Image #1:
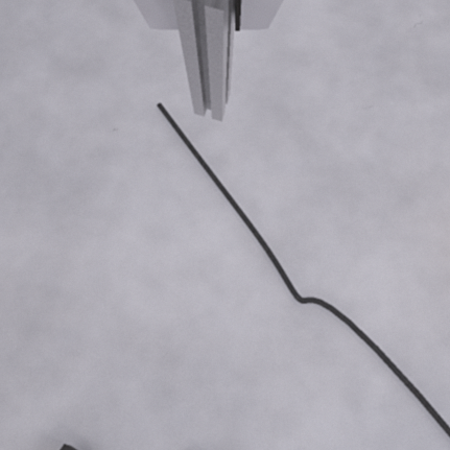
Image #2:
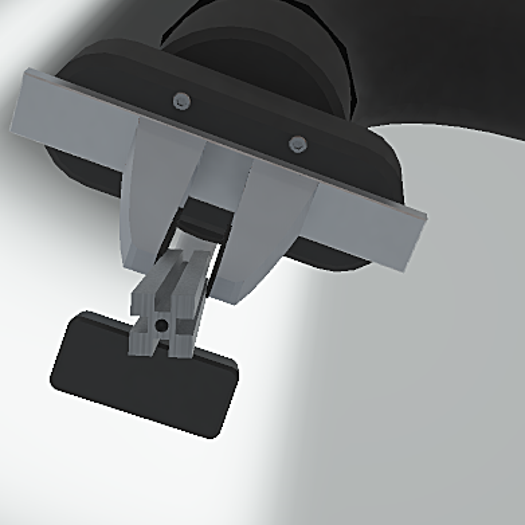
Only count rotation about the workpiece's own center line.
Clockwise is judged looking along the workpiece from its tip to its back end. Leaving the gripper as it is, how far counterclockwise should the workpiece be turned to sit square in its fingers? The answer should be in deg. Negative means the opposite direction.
-16
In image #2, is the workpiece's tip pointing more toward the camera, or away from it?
toward
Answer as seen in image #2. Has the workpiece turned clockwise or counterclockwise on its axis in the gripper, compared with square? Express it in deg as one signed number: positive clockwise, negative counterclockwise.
-16
